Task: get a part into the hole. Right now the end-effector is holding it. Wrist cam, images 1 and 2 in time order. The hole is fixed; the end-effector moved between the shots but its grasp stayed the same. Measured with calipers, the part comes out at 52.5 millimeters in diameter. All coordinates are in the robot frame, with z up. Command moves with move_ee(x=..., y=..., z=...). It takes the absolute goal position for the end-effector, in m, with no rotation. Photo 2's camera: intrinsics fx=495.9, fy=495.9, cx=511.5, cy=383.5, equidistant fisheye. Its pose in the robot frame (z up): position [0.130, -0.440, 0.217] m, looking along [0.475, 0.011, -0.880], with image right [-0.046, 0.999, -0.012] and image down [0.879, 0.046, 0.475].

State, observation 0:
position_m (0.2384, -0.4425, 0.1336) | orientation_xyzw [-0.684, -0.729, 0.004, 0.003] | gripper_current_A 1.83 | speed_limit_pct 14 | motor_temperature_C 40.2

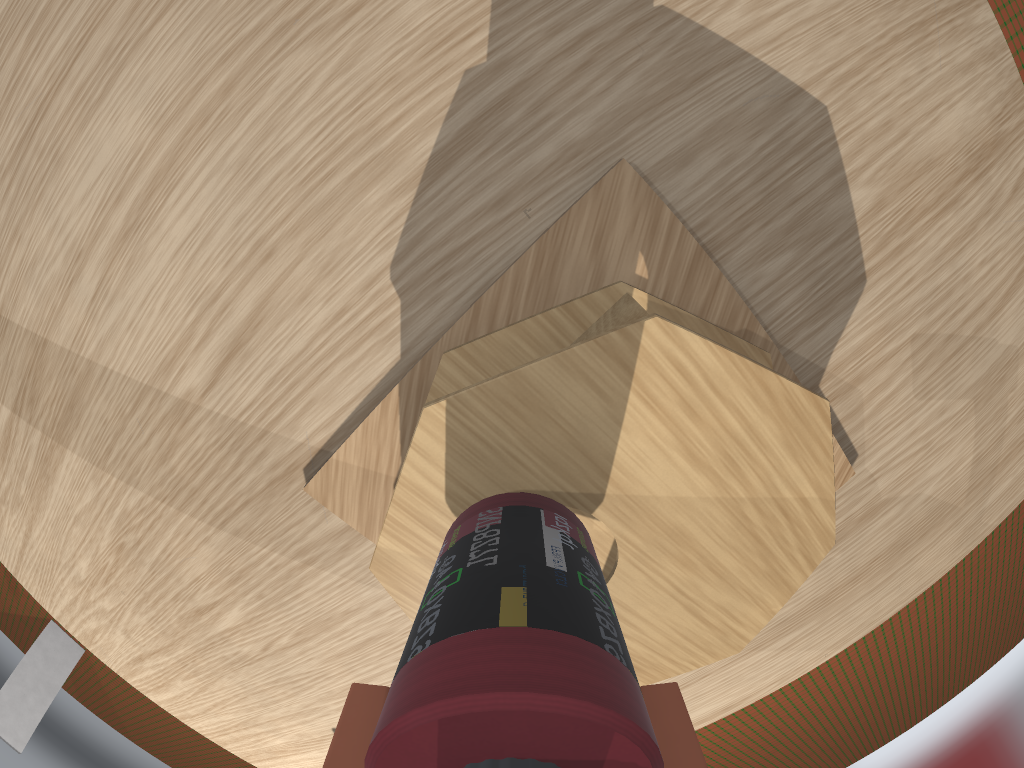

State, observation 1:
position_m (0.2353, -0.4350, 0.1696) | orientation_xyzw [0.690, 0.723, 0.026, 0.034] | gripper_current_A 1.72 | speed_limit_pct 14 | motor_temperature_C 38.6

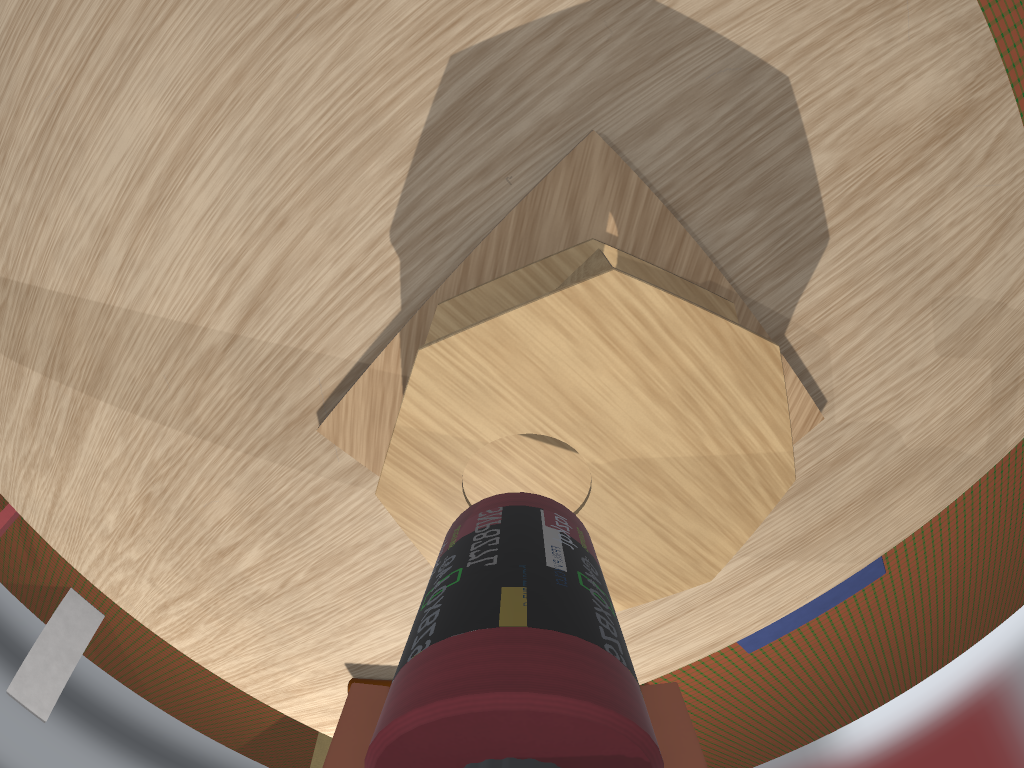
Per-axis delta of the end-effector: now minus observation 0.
(-0.0031, 0.0075, 0.0360)
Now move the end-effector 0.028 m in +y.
move_ee(x=0.2353, y=-0.4070, z=0.1696)
